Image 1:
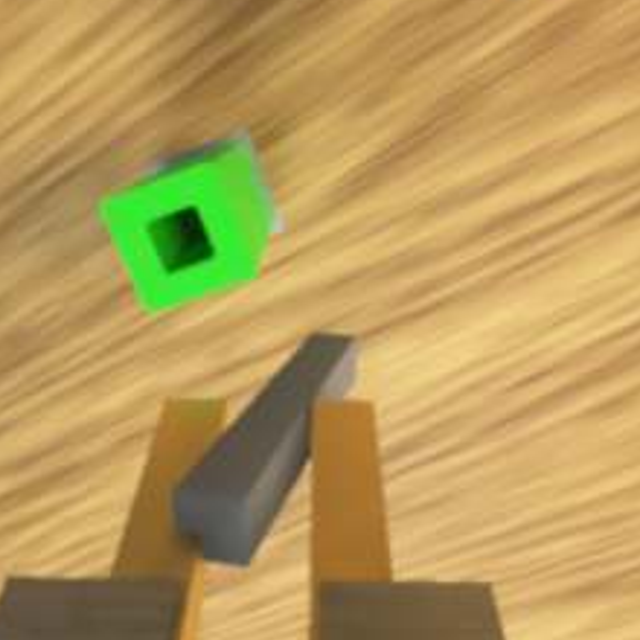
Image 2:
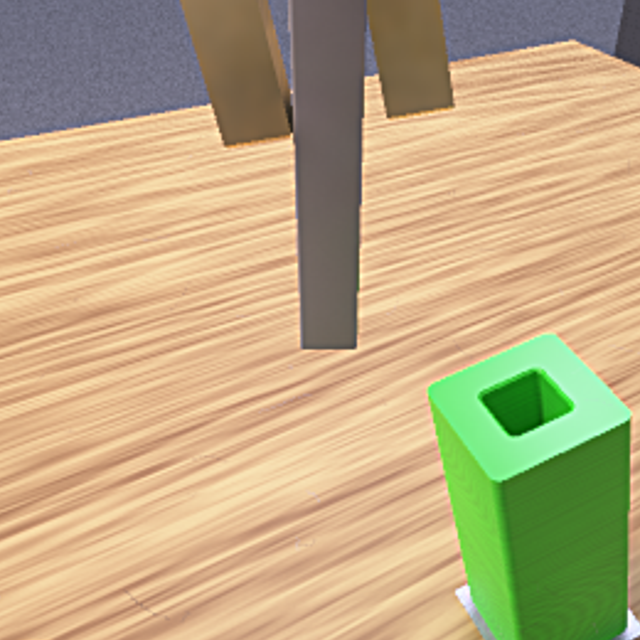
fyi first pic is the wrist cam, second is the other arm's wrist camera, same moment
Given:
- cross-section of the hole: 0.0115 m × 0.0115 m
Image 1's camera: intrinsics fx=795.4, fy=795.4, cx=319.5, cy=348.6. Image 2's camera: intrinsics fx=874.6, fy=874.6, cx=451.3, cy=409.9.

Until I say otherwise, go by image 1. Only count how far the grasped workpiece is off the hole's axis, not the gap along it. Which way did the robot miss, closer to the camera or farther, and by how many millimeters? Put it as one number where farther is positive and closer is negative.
+14.7 mm

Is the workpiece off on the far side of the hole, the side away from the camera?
Yes

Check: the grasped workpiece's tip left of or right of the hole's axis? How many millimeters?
right, 37.7 mm

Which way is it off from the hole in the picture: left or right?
Right

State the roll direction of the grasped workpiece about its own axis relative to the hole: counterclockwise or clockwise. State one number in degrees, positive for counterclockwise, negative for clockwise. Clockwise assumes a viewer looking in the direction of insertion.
-21

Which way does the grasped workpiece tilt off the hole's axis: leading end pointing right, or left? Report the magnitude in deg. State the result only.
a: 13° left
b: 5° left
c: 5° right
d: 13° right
d

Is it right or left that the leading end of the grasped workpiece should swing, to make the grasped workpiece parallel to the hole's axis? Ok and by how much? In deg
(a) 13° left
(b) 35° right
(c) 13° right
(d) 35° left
a
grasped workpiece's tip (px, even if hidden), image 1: (334, 355)
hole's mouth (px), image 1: (179, 240)
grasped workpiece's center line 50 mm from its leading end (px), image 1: (267, 448)
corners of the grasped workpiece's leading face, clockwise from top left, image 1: (314, 334), (355, 337), (353, 376), (313, 373)
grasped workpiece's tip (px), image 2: (328, 333)
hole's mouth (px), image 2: (525, 401)
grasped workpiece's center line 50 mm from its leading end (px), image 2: (328, 65)
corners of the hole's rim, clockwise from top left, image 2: (478, 394), (537, 367), (574, 407), (512, 437)
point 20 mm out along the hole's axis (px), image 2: (515, 305)
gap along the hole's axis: 1.2 mm
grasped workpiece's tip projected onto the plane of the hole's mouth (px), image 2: (330, 338)
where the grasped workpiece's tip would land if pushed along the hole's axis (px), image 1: (334, 353)
